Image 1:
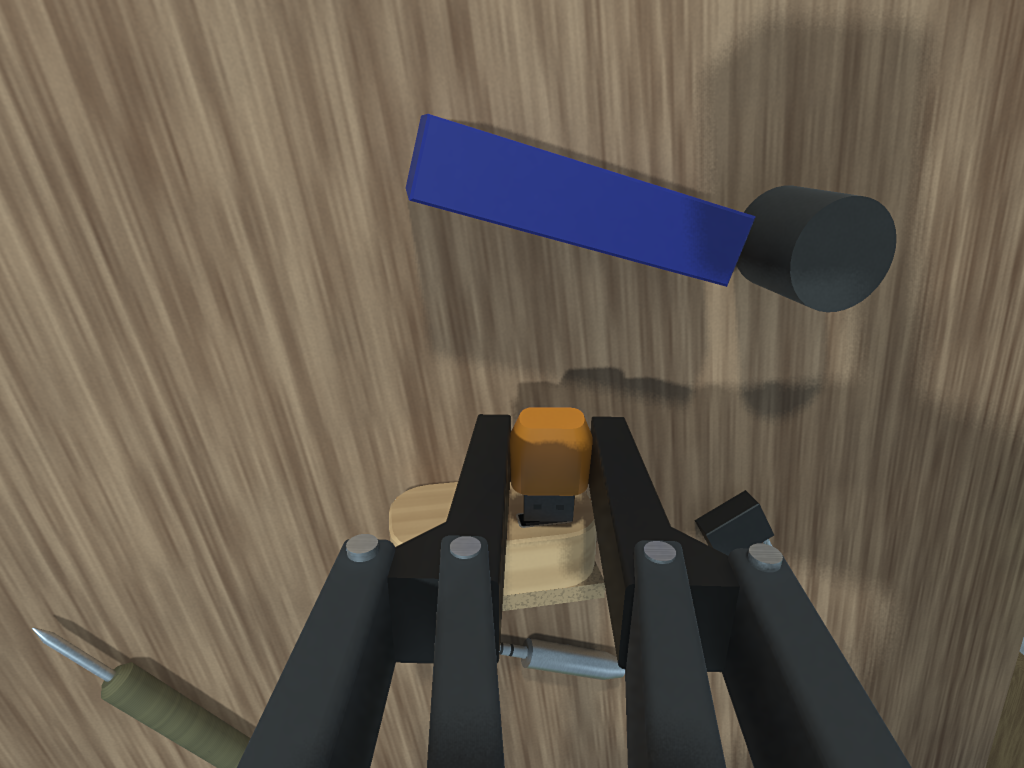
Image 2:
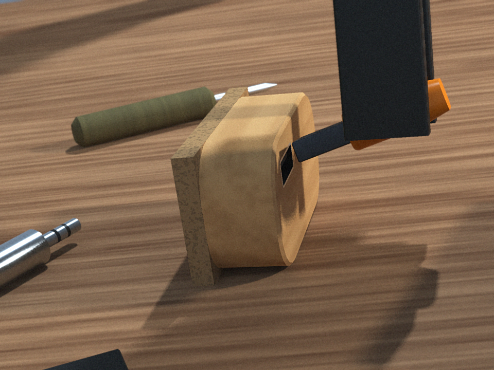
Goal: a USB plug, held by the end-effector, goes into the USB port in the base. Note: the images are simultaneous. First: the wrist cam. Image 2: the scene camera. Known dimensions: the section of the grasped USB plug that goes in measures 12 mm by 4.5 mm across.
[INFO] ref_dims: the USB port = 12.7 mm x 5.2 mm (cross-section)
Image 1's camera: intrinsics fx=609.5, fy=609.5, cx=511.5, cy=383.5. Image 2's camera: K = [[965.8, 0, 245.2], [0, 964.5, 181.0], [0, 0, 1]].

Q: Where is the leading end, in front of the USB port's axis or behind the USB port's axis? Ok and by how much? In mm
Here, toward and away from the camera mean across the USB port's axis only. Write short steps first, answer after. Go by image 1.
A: Image 1: leading end at (548, 514), USB port at (544, 518)
Image 2: leading end at (299, 149), USB port at (286, 164)
Let g be the gap along the axis, d the offset away from image 1's camera, and s the offset to the right in image 1
s ≈ 0.9 mm
In image 1 it looks 0.9 mm out along the axis: 0.82 g + 0.58 d = 0.9
In image 2 it looks -3.0 mm across the axis (down is positive): 1.0 d + 0.08 s = -3.0
Solving: g = 3.3 mm, d = -3.1 mm
Answer: 3.1 mm in front
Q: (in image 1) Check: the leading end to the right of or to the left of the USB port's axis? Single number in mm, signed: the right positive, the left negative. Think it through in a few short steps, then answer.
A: Leading end at (548, 514), USB port at (544, 518)
Gap along the axis ≈ 3.3 mm
Pushed straight in, it lands at (547, 525)
Its miss has a component of 3.7 px to the right
Scale that way ≈ 4.01 px/mm
Offset = 3.7 / 4.01 = 0.9 mm
Answer: 0.9
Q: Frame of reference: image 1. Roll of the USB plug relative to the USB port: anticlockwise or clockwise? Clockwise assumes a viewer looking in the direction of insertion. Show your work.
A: Across its leading end, its midline runs from (523, 514) to (572, 514)
Matched to the USB port, that would run from (524, 518) to (571, 510)
So it's rolled about 12° clockwise
Answer: clockwise
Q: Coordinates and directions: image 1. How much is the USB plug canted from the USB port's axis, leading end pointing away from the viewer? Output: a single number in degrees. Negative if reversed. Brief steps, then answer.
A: If it were straight, the USB plug would be seen about 55° from end-on
It's seen about 38° from end-on
Its back end leans 55 - 38 = 17° toward the viewer, so its leading end points away from the viewer
Answer: 17
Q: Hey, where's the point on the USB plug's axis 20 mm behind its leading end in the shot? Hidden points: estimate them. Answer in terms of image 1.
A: (550, 458)
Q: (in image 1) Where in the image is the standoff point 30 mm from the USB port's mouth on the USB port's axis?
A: (547, 410)
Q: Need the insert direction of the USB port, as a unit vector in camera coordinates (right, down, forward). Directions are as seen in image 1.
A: [-0.01, 0.92, 0.39]
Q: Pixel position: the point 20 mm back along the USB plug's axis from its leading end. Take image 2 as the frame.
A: (387, 115)
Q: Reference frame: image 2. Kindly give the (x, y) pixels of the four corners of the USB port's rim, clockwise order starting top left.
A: (290, 143), (293, 165), (283, 186), (280, 163)
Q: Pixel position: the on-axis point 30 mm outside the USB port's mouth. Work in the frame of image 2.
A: (427, 156)
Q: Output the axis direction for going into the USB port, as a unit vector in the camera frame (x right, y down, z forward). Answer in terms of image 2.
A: [-0.97, 0.05, 0.25]
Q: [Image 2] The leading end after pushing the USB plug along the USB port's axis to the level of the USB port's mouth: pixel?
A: (284, 150)
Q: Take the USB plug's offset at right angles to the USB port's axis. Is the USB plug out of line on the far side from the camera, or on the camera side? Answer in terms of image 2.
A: On the camera side, 1.2 mm.
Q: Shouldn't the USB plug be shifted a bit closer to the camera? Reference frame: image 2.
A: No
